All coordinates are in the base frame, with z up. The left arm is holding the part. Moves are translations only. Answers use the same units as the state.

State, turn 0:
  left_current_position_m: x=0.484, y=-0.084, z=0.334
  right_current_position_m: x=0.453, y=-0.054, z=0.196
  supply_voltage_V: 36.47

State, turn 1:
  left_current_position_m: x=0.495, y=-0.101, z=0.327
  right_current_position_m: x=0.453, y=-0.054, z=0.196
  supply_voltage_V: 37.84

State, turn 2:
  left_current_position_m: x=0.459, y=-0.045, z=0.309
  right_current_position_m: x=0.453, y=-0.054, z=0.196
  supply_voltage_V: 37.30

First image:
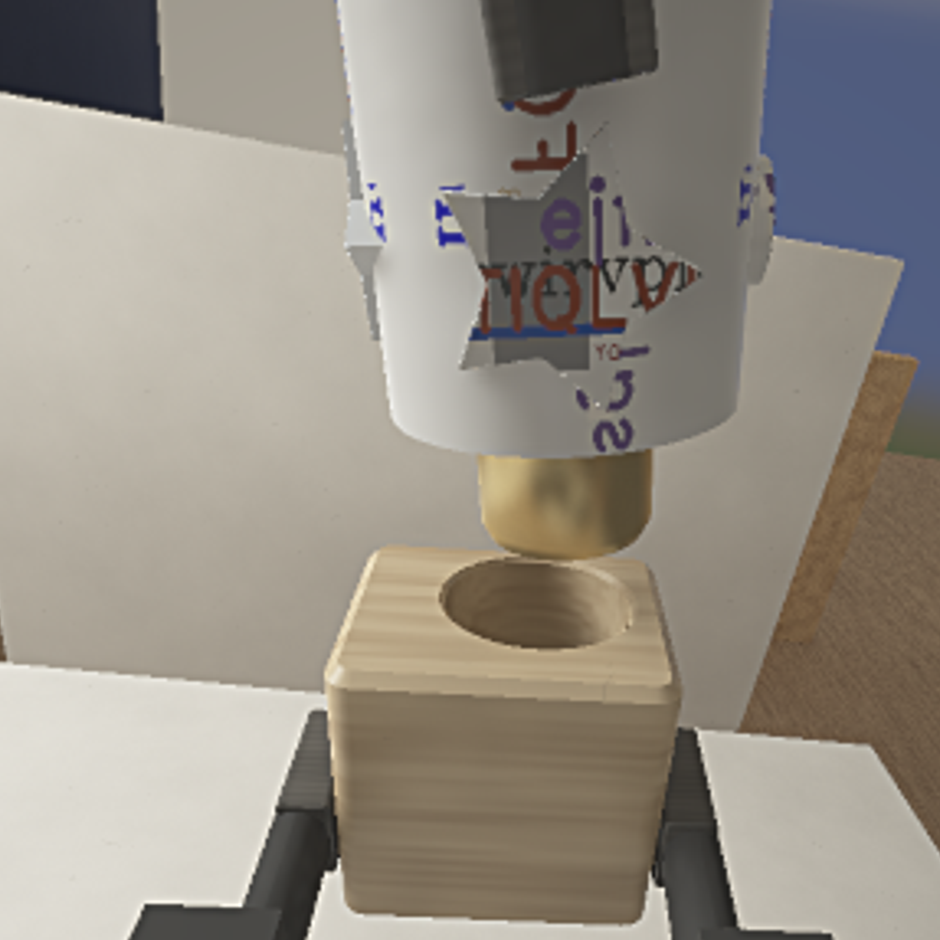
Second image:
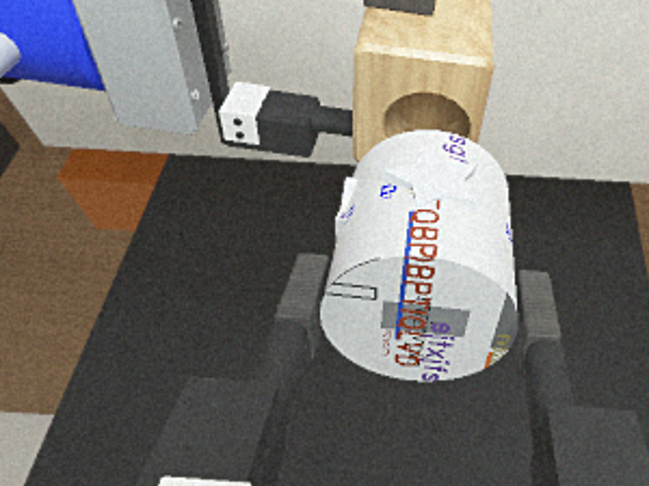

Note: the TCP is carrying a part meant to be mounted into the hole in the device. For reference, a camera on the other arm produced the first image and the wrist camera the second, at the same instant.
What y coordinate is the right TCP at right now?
-0.054
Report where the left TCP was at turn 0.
x=0.484, y=-0.084, z=0.334
